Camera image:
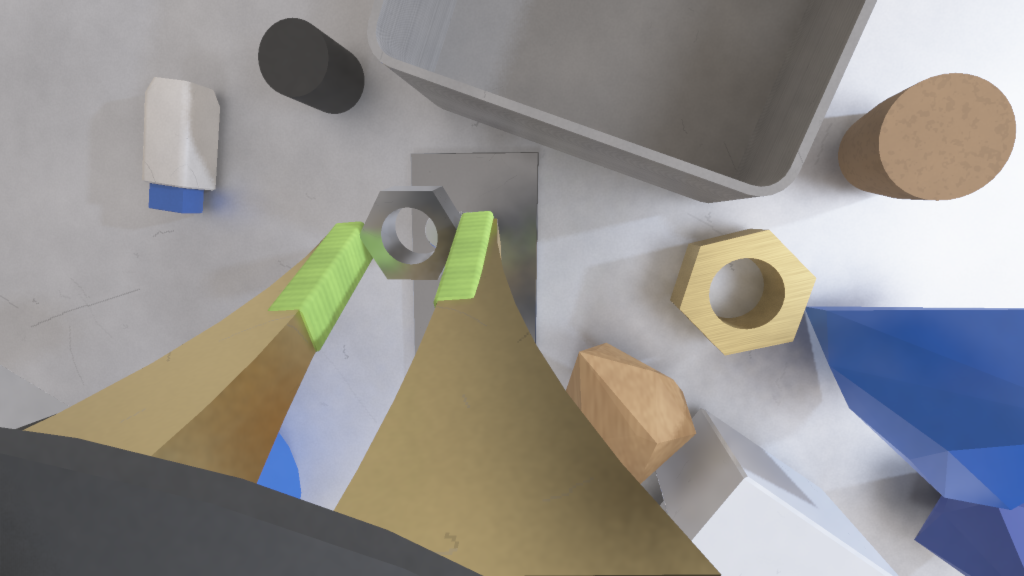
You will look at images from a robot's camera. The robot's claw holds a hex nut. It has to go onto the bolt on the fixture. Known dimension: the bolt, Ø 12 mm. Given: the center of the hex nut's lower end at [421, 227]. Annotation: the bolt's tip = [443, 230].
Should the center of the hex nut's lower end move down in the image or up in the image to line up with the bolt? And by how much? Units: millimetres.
Down, 1.3 mm

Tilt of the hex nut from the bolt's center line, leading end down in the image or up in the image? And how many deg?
Up, 9°

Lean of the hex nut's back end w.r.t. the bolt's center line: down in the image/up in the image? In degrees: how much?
Down, 9°

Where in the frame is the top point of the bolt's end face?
[443, 210]

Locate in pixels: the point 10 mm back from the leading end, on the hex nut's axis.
[409, 236]

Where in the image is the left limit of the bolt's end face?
[424, 230]

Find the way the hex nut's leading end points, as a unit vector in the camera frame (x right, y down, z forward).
[0.08, -0.29, 0.95]

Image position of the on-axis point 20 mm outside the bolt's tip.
[422, 232]

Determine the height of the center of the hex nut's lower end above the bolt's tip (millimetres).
33.3 mm

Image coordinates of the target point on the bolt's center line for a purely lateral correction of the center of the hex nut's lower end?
[405, 233]

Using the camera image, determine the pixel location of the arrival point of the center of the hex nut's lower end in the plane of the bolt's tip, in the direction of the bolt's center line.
[455, 226]
